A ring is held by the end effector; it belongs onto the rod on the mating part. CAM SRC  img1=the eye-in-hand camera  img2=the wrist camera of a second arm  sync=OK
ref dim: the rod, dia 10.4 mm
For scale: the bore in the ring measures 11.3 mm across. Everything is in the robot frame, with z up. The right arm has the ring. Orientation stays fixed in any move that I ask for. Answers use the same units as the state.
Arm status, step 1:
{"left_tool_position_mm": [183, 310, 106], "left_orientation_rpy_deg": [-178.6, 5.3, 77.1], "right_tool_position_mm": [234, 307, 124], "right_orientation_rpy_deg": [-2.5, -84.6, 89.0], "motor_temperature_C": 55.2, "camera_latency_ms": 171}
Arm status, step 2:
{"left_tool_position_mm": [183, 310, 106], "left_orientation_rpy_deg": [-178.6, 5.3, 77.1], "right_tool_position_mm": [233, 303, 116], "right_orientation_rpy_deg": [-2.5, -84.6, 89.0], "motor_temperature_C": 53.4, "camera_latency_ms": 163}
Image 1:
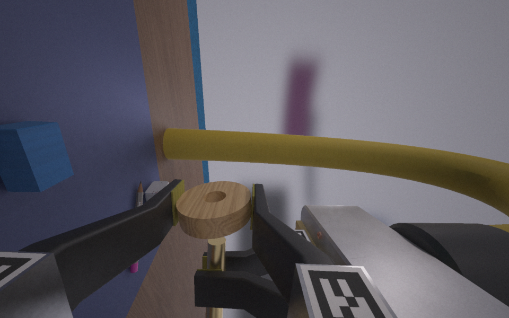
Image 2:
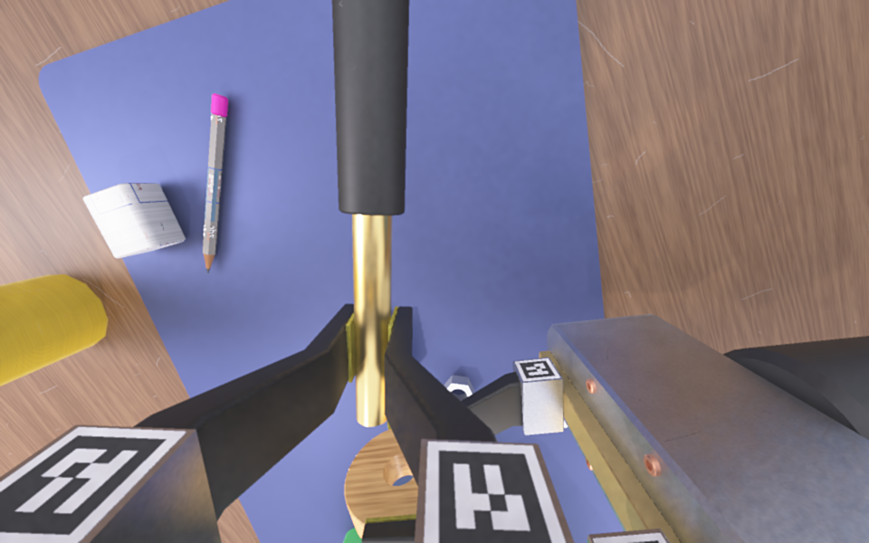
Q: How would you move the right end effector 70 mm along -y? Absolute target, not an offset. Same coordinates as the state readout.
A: [233, 233, 116]
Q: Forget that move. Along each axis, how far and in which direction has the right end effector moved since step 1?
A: [-1, -4, -8]
